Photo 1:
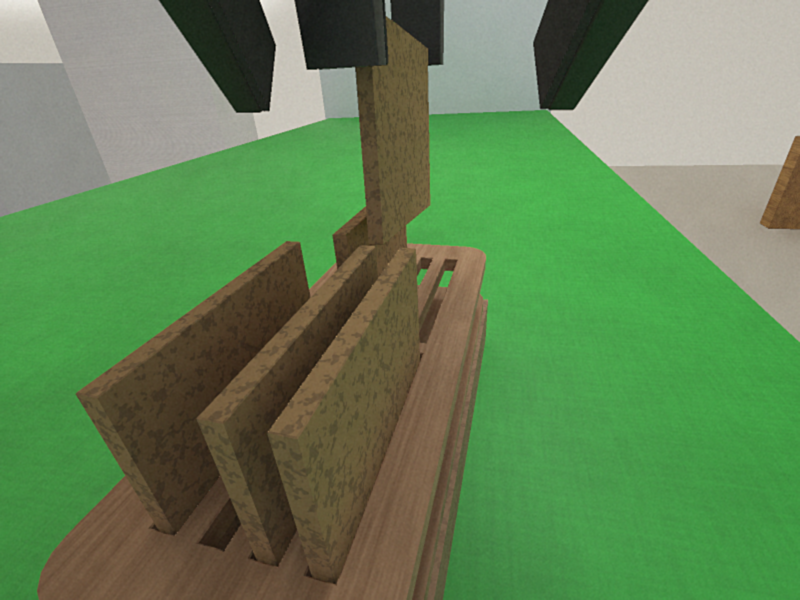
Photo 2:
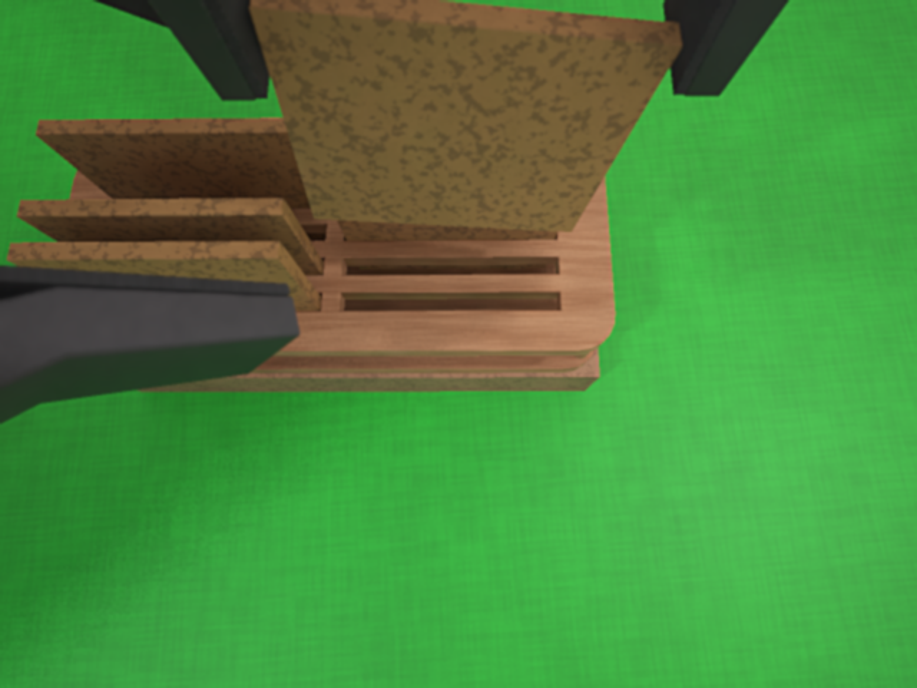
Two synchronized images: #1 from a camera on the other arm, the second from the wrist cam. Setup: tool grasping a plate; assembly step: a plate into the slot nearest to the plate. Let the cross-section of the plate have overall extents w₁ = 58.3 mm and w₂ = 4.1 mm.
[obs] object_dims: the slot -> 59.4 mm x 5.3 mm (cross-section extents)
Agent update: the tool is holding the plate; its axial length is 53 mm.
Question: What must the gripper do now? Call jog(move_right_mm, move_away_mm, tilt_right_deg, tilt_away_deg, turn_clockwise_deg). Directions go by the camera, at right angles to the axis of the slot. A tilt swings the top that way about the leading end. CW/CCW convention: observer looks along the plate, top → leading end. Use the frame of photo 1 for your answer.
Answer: jog(0.1, 0.0, 0, -7, 0)
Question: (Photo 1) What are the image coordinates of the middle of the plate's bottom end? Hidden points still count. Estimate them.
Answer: x=405, y=221
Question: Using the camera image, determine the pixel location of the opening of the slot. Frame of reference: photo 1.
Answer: x=409, y=290
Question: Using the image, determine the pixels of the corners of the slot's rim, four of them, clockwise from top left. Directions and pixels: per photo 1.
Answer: x=420, y=257, x=433, y=258, x=392, y=338, x=375, y=336
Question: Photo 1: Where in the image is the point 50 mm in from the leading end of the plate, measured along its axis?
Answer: x=398, y=42
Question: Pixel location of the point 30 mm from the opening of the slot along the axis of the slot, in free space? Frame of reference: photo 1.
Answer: x=405, y=209
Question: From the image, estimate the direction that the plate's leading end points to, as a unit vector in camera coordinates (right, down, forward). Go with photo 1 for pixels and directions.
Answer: [0.05, 0.92, 0.39]
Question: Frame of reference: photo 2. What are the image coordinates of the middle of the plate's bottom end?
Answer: x=445, y=218
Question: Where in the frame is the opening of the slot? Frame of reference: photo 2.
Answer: x=450, y=265
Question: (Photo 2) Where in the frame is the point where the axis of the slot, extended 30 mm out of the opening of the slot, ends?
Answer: x=445, y=209
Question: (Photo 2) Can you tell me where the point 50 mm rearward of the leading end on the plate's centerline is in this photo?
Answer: x=472, y=31
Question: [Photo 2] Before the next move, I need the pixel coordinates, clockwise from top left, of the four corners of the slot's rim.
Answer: x=342, y=257, x=558, y=256, x=559, y=274, x=341, y=275
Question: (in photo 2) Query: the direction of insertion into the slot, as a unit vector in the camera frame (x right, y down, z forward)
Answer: [0.01, 0.25, 0.97]
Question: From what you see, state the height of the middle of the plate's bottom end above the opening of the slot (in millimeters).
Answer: 25.9 mm
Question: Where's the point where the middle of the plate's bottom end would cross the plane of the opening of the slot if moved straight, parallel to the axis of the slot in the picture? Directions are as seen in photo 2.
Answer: x=450, y=265
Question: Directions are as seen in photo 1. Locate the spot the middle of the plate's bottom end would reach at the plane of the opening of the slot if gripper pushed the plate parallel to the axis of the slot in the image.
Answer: x=408, y=290
